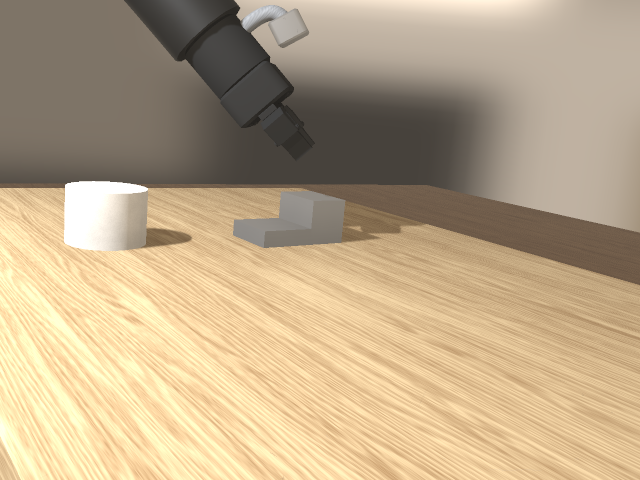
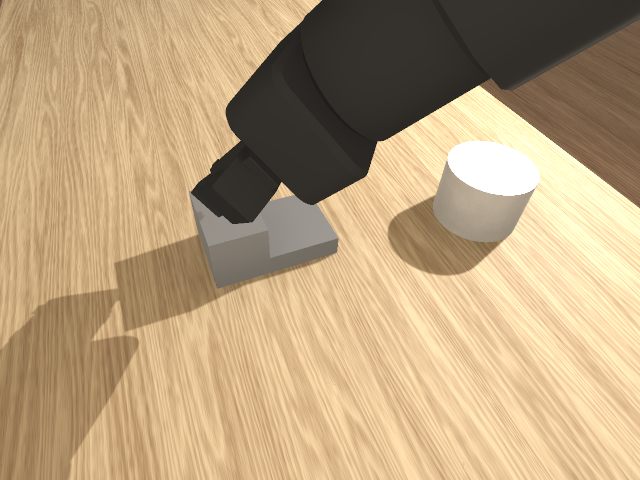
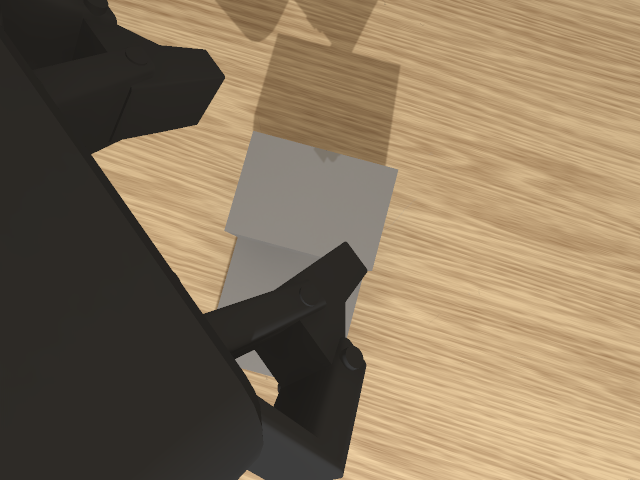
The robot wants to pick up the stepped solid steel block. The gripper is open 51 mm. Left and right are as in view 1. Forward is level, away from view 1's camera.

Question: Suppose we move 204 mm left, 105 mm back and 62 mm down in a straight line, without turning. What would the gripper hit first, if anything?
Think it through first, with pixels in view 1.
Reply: Path of the gripper's tip: [306, 151] to [51, 215]
Height above the table: 82 mm to 20 mm
After 133 mm, a finger hits the cylinder at [147, 190].
Answer: The cylinder
